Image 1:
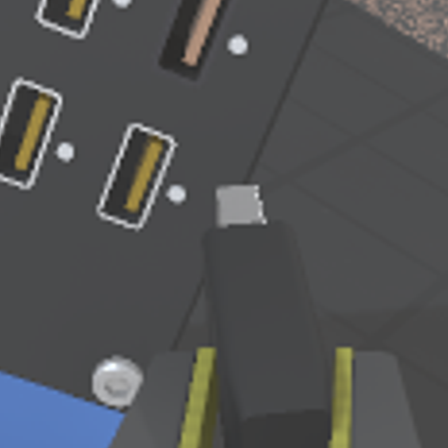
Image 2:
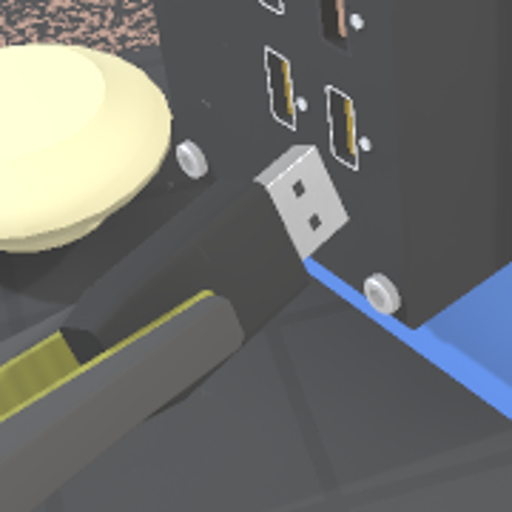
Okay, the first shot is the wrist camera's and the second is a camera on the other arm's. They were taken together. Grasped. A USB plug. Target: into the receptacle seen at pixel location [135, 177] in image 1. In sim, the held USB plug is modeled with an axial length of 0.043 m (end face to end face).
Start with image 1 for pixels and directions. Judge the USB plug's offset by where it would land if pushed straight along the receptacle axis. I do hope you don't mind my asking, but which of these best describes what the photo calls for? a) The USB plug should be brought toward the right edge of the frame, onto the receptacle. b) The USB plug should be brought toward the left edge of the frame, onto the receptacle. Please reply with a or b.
b
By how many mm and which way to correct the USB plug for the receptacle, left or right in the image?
13.0 mm left
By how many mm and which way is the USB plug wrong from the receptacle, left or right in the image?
13.0 mm right
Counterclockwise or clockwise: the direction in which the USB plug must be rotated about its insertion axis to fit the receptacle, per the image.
clockwise
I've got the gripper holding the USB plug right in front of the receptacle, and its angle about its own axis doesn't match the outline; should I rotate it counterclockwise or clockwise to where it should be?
Rotate it 24° clockwise.
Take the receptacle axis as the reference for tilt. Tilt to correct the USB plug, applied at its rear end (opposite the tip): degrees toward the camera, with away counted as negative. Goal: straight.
3°
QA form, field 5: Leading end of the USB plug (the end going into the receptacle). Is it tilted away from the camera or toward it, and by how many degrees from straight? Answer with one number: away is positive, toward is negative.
-3°
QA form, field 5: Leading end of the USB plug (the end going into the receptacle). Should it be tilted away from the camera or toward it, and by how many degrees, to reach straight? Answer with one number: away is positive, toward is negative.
3°
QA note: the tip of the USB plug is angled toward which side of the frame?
Left
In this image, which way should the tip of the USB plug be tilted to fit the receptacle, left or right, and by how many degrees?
Right, 10 degrees
